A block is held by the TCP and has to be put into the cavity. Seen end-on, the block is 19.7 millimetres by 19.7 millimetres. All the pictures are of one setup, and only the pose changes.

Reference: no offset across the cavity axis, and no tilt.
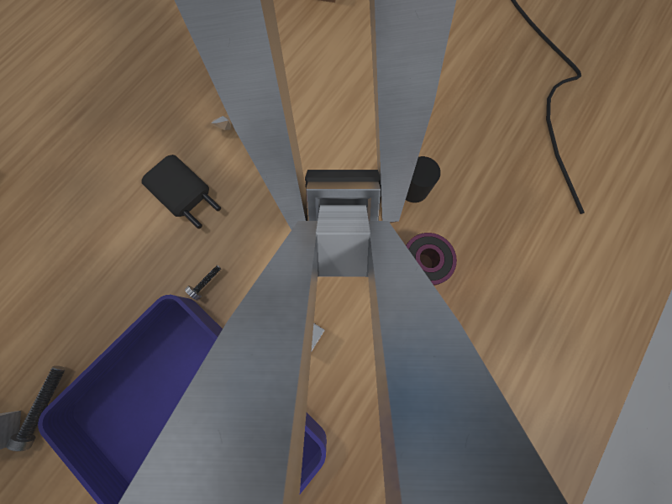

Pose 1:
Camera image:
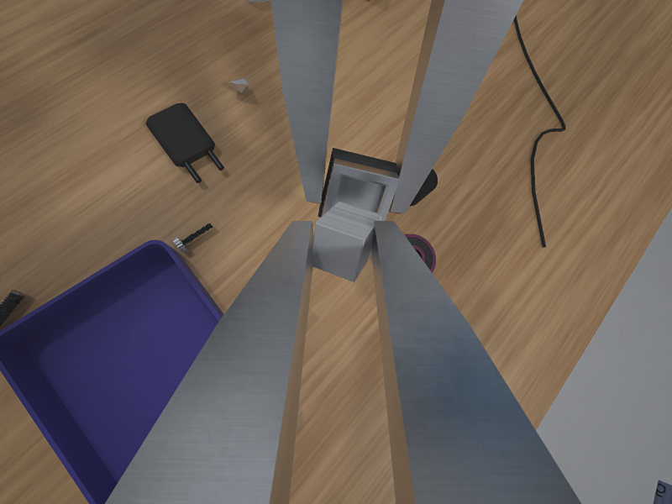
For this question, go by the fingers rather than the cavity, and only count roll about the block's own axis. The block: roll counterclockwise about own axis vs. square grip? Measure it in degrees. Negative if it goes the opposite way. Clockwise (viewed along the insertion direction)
-11
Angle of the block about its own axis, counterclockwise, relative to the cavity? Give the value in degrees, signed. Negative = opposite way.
3
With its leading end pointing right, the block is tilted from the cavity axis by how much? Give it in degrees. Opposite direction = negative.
20
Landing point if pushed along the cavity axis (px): (355, 210)

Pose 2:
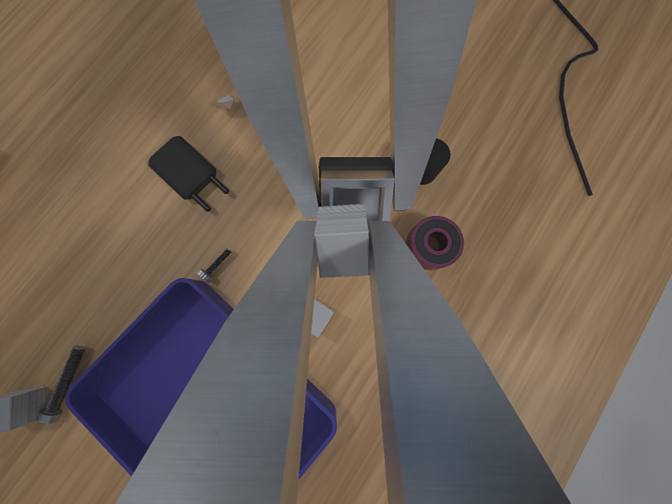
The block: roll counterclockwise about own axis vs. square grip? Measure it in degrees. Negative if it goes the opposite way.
4
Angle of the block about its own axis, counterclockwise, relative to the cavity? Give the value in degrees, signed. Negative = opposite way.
4
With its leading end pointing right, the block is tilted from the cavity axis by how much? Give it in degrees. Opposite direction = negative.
0
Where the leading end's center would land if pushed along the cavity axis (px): (343, 217)

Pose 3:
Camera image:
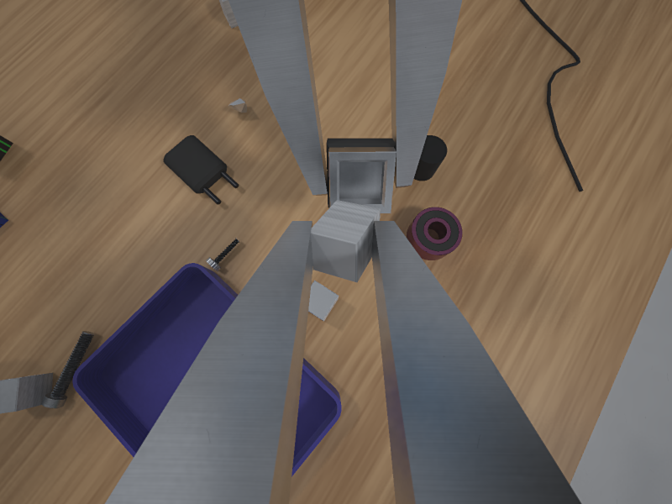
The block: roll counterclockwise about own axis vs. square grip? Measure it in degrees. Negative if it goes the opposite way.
2
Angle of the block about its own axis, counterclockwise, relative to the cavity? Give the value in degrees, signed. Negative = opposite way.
0
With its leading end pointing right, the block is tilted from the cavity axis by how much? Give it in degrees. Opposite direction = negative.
25
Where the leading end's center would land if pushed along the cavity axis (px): (356, 200)

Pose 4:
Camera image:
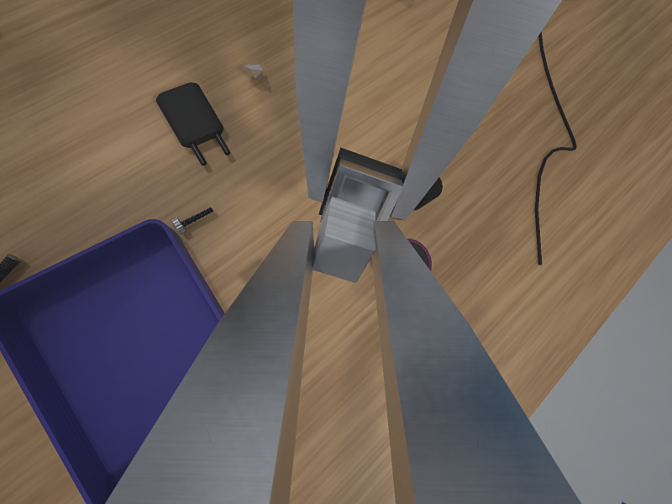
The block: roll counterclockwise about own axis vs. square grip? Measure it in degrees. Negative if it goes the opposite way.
-20
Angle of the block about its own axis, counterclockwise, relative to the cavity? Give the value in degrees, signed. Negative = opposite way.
-1
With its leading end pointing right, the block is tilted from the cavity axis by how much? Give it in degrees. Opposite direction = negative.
1
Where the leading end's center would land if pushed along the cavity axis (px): (347, 203)

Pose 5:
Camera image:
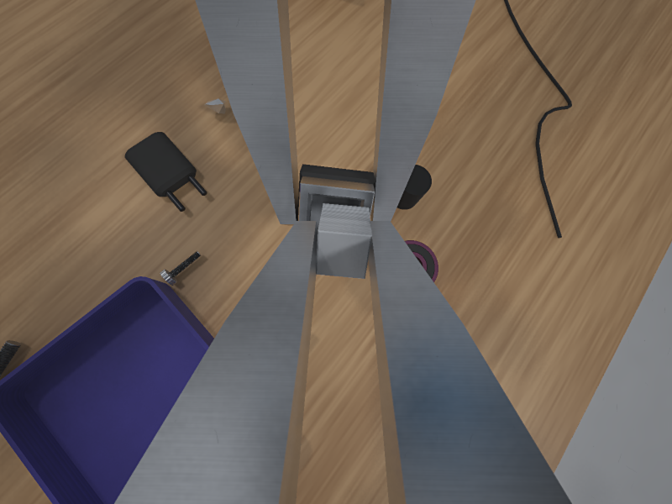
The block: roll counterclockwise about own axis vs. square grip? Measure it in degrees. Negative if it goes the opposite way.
-5
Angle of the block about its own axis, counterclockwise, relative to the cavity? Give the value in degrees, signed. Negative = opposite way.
2
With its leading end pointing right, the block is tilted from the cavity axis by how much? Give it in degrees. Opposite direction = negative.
1
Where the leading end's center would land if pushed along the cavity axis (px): (343, 224)

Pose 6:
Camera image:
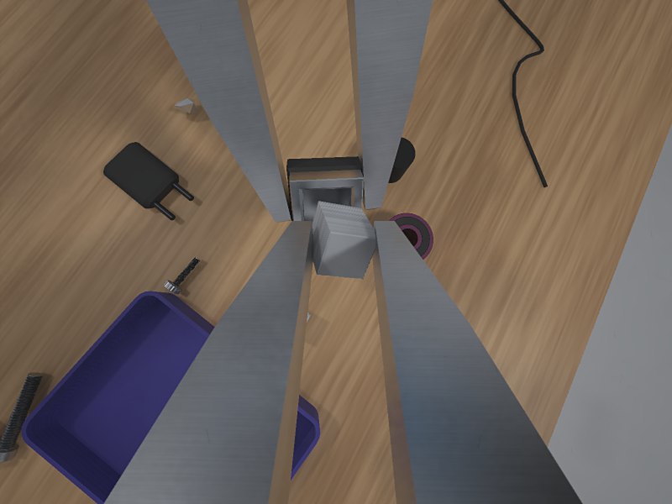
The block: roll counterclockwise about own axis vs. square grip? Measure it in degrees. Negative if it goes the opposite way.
-17
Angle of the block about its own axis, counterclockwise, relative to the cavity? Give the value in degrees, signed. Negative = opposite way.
-17
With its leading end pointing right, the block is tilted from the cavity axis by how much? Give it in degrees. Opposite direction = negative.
-7
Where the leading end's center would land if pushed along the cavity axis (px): (332, 217)

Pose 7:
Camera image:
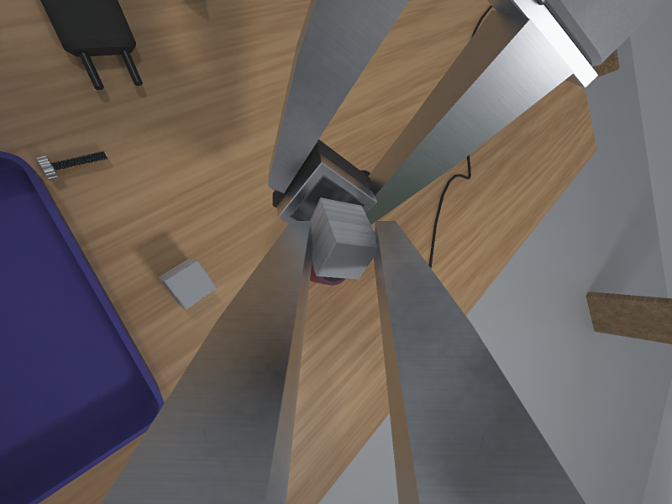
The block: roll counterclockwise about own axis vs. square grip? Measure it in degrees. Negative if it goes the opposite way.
-25
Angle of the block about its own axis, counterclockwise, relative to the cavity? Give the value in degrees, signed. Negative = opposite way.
17
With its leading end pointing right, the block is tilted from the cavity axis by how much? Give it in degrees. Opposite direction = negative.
-5
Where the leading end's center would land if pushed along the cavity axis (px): (331, 214)
